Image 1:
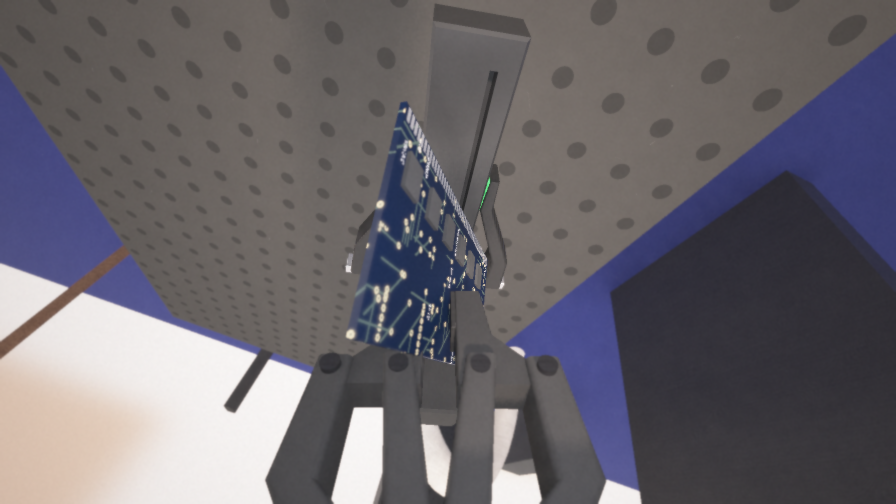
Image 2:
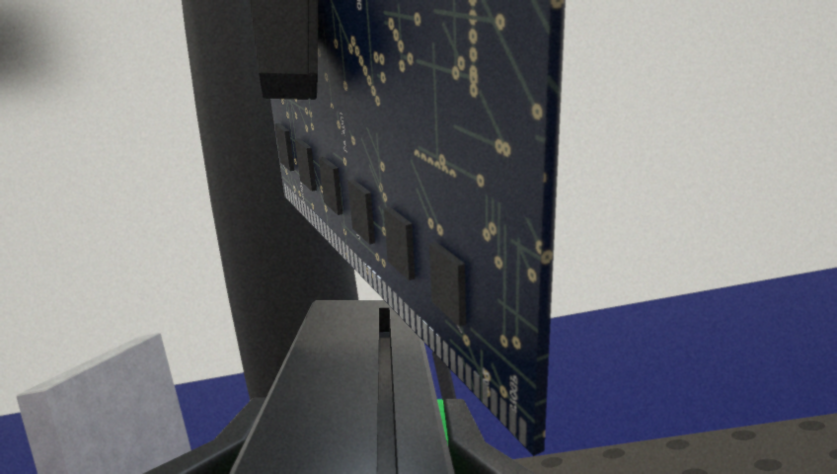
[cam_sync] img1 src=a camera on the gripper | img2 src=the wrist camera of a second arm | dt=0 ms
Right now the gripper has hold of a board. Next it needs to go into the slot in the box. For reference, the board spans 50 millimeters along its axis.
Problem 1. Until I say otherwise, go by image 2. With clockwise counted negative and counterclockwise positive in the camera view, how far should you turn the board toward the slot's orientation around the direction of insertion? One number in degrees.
-24°
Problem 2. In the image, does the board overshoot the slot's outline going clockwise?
No.
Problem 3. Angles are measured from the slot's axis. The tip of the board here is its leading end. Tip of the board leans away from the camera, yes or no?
Yes
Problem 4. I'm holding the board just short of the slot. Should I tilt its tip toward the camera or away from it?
Toward the camera.
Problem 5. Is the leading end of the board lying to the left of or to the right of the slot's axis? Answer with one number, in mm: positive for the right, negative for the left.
-2.6
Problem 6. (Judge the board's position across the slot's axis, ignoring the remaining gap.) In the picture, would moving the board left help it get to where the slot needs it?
No
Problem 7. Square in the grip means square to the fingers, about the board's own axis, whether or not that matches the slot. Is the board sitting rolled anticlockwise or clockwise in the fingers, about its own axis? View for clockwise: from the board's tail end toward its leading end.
Anticlockwise
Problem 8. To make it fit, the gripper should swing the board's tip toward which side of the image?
Left
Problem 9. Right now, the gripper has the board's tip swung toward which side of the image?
Right
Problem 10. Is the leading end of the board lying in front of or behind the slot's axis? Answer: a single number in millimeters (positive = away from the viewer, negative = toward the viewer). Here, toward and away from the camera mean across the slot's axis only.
7.8
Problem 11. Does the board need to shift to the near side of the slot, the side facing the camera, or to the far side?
near
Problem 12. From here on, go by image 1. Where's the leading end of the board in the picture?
x=460, y=210
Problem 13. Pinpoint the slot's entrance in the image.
x=463, y=200
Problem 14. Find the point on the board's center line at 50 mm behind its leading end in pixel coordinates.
x=442, y=360
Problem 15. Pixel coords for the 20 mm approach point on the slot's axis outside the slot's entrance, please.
x=464, y=238
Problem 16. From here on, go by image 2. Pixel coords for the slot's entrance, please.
x=385, y=373
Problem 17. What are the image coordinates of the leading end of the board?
x=370, y=281
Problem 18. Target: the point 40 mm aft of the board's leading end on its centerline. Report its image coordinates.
x=349, y=46
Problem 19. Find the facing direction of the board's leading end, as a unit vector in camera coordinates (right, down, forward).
[0.05, 0.90, 0.43]
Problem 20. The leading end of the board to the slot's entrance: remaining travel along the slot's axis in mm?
13.9 mm
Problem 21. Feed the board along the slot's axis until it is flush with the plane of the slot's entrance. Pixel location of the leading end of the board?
x=370, y=359
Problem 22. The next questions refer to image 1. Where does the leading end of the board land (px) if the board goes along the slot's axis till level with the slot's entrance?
x=459, y=184
